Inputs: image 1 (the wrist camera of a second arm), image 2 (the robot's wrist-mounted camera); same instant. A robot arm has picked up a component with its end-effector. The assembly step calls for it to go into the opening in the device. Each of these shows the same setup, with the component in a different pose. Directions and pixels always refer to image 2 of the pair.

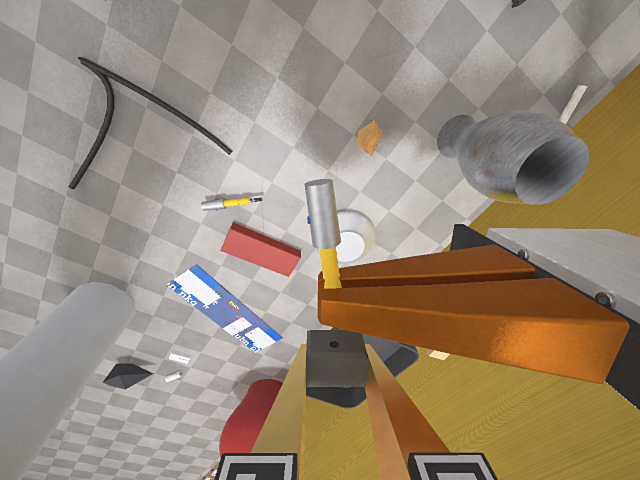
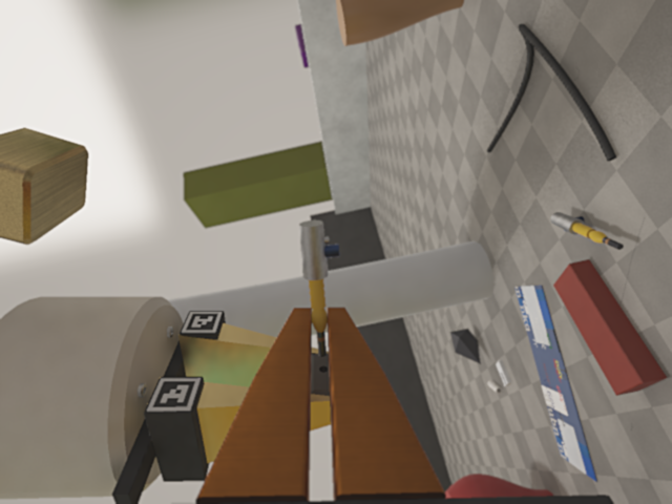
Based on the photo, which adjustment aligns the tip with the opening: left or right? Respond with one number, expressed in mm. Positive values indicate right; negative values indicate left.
0.4

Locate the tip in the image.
[322, 354]

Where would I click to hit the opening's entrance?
[323, 369]

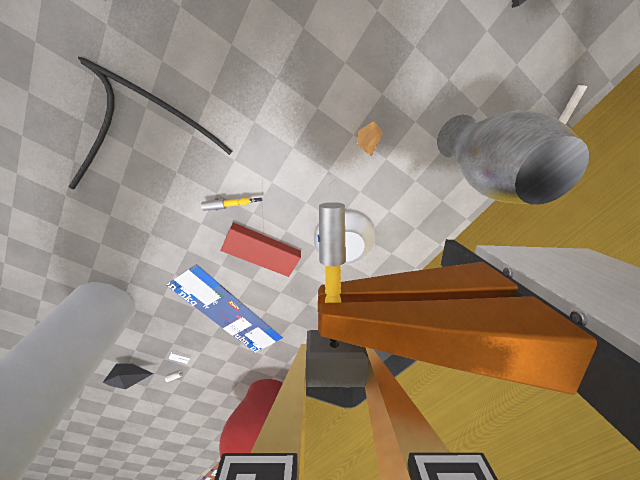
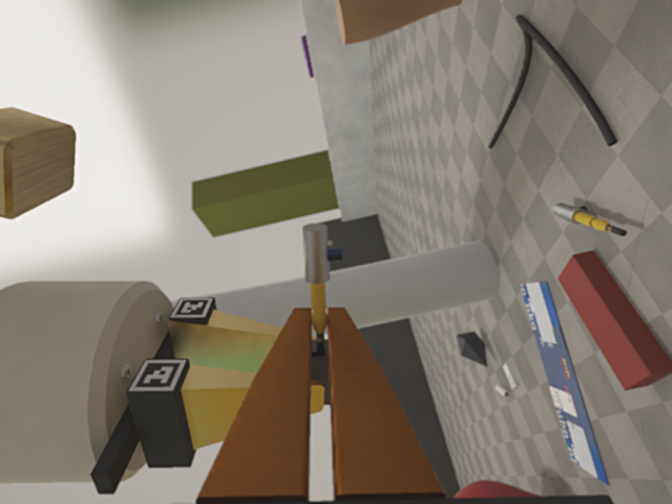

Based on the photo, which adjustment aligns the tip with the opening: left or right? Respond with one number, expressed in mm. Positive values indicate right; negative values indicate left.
-3.0

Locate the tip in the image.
[321, 353]

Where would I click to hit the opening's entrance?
[314, 354]

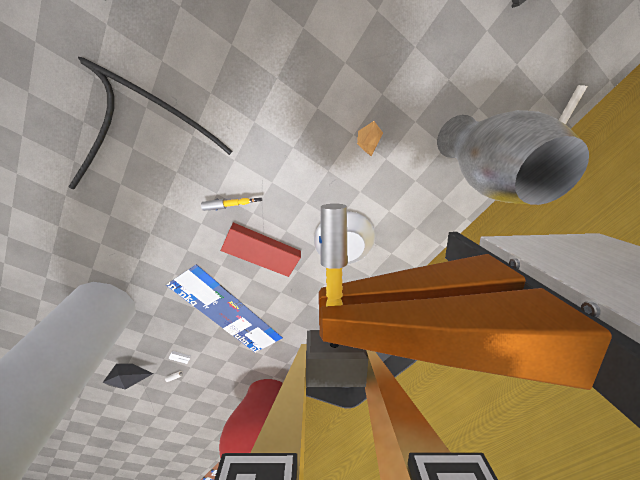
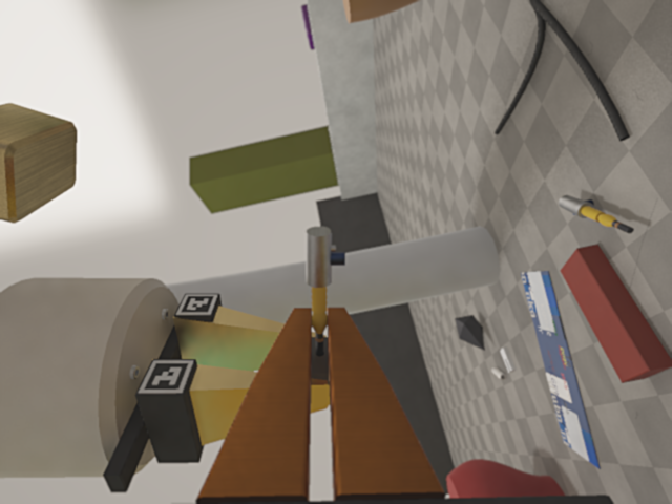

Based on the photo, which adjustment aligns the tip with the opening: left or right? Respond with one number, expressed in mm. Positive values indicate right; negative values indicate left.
0.1

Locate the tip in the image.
[319, 352]

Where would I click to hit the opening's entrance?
[319, 353]

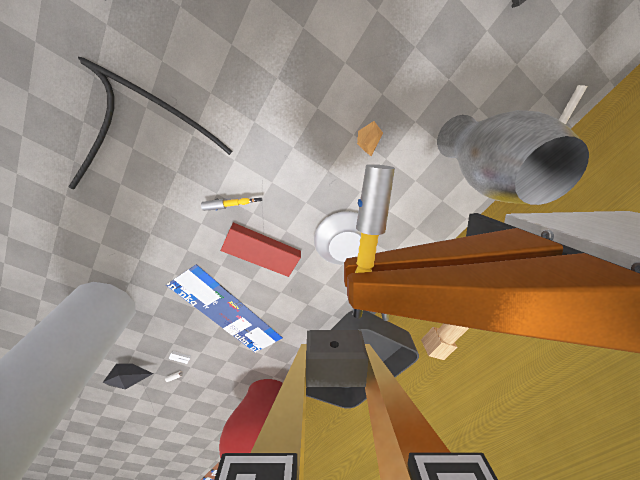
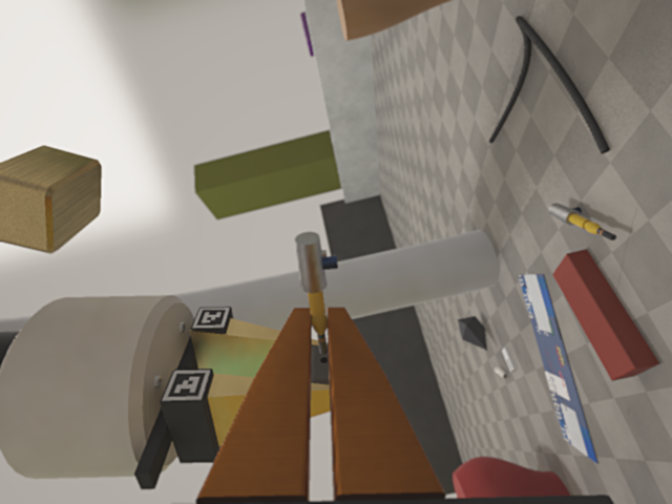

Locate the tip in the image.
[323, 351]

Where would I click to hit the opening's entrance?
[324, 360]
